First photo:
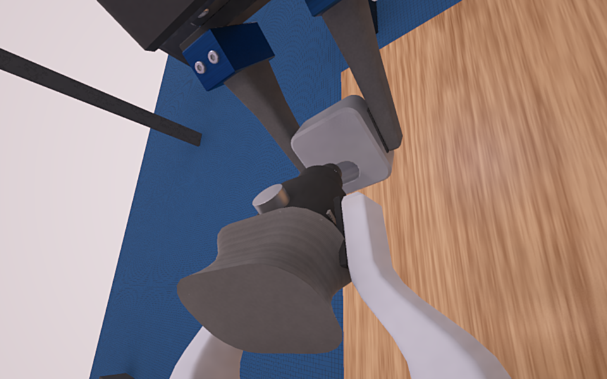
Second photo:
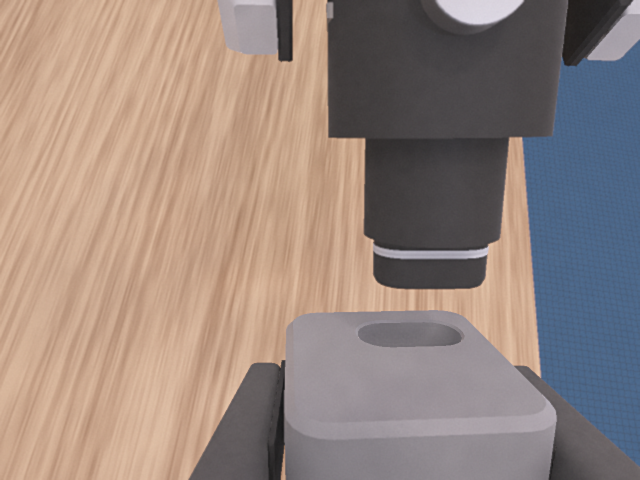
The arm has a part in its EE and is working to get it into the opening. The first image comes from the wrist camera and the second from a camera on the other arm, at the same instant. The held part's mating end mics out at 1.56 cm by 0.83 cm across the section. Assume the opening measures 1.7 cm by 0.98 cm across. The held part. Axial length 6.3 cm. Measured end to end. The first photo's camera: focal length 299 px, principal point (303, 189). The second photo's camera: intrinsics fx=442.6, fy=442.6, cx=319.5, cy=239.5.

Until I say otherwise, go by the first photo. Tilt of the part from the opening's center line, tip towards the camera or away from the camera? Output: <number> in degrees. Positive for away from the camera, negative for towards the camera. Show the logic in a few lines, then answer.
If it were straight, the part would be seen about 36° from end-on
It's seen about 34° from end-on
Its rear end leans 36 - 34 = 2° towards the camera, so its tip points away from the camera
Answer: 2
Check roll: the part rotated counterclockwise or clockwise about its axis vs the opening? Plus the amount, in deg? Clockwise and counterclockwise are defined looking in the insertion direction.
5 degrees clockwise
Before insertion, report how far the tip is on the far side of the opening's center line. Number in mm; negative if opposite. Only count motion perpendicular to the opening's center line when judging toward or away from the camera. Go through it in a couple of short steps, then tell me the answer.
The first photo: tip at (323, 174), opening at (340, 174)
The second photo: tip at (427, 279), opening at (409, 332)
Let g be the gap along the axis, d the offset away from the first photo's camera, and s the offset to the right in the first photo
s ≈ -6.3 mm
In the first photo it looks 2.4 mm out along the axis: 0.57 g + 0.82 d + 0.04 s = 2.4
In the second photo it looks 7.6 mm out along the axis: 0.92 g + 0.32 d + 0.24 s = 7.6
Solving: g = 11.6 mm, d = -4.8 mm
Answer: -4.8
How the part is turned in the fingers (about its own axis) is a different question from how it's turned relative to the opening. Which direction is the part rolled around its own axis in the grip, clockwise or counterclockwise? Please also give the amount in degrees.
5 degrees clockwise
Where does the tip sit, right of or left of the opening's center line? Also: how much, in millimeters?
6.3 mm left
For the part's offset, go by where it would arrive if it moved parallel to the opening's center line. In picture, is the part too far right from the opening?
No
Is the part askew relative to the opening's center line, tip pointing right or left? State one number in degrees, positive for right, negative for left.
1
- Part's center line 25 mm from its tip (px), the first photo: (304, 213)
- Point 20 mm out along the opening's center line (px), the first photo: (329, 202)
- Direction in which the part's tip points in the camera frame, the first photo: [0.31, -0.54, 0.78]
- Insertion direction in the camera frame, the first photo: [0.30, -0.57, 0.77]
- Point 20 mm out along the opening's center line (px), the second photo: (415, 212)
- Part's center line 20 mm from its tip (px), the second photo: (435, 134)
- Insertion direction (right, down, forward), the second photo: [0.00, 0.98, 0.22]
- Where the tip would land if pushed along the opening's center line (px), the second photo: (423, 354)
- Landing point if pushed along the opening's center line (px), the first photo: (330, 160)
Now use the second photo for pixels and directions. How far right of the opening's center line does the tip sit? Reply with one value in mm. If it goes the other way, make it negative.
2.3
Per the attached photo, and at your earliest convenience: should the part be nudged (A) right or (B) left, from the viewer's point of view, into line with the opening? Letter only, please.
B
